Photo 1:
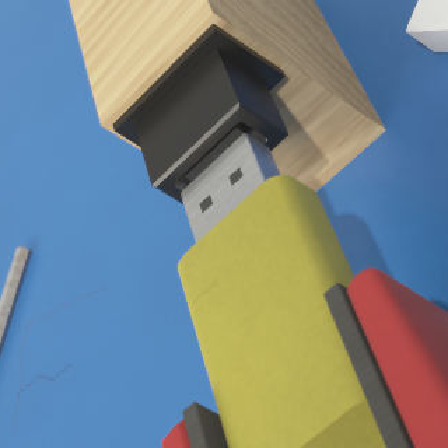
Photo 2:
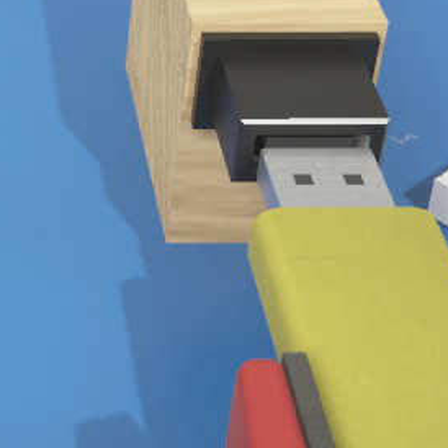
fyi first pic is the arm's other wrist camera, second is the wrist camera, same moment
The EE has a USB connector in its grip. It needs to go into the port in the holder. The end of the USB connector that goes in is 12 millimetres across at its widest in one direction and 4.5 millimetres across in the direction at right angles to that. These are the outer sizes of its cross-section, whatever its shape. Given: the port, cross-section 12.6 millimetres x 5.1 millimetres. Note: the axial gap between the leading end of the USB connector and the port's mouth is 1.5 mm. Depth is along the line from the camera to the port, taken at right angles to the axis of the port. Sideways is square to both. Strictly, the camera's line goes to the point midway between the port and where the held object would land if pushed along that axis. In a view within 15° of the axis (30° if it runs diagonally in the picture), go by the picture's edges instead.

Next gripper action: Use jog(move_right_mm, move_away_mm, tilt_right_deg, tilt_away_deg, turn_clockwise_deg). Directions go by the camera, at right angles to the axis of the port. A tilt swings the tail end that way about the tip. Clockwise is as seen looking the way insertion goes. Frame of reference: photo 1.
jog(-0.1, -0.2, 0, 0, 0)
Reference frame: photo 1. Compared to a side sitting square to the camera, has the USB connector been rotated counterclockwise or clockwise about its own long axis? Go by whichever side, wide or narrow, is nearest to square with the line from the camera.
counterclockwise
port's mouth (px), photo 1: (220, 162)
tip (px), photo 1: (224, 170)
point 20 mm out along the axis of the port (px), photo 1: (258, 267)
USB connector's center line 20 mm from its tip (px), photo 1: (262, 276)
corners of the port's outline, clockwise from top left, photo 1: (172, 184), (240, 120), (269, 139), (201, 202)
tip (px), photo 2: (313, 163)
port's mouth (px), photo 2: (310, 153)
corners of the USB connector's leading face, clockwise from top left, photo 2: (260, 146), (371, 146), (364, 179), (255, 179)
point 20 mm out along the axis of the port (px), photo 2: (356, 276)
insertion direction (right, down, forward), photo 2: [0.00, -0.53, 0.85]
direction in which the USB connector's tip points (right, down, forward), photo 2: [0.00, -0.53, 0.85]
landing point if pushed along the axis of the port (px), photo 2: (309, 154)
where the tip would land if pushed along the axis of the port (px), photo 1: (221, 163)
